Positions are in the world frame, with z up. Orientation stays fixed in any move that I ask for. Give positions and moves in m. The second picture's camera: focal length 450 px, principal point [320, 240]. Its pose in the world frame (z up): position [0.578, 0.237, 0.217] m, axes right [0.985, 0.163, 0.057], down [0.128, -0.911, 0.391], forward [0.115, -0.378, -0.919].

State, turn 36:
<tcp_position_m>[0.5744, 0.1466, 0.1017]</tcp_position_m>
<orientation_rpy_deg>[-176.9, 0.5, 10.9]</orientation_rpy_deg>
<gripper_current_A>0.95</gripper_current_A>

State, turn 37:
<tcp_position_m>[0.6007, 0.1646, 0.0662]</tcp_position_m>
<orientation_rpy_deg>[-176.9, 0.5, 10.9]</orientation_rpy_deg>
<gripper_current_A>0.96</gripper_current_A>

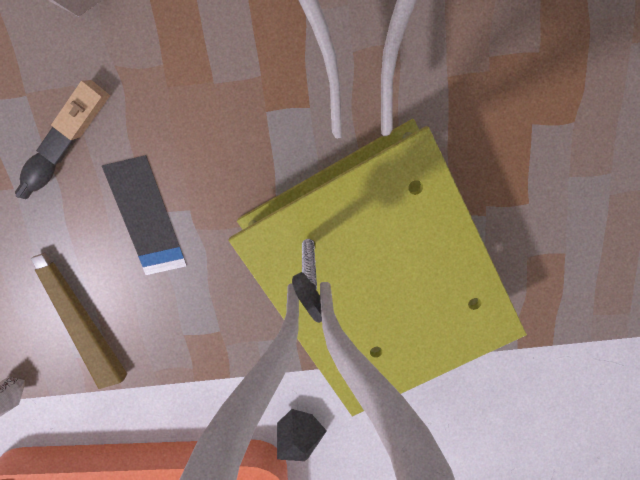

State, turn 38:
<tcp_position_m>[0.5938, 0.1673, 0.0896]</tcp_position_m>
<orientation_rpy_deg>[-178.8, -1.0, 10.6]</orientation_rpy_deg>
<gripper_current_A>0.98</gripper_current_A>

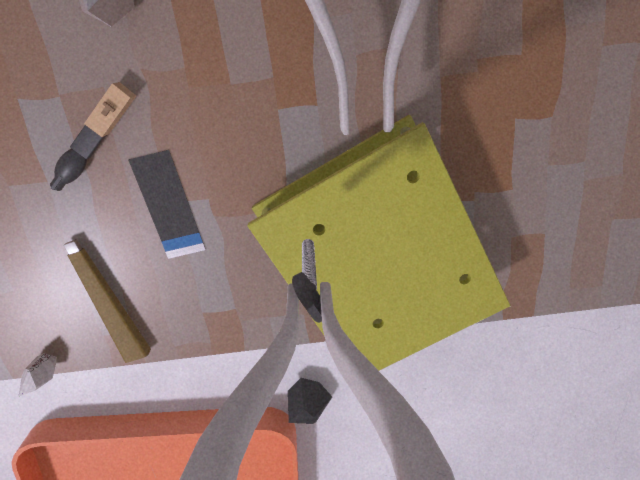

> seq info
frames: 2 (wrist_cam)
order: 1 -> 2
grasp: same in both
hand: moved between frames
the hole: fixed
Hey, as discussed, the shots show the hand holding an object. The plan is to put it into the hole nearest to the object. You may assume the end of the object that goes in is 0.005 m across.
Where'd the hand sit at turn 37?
[0.6007, 0.1646, 0.0662]
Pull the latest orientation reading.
[-178.8, -1.0, 10.6]
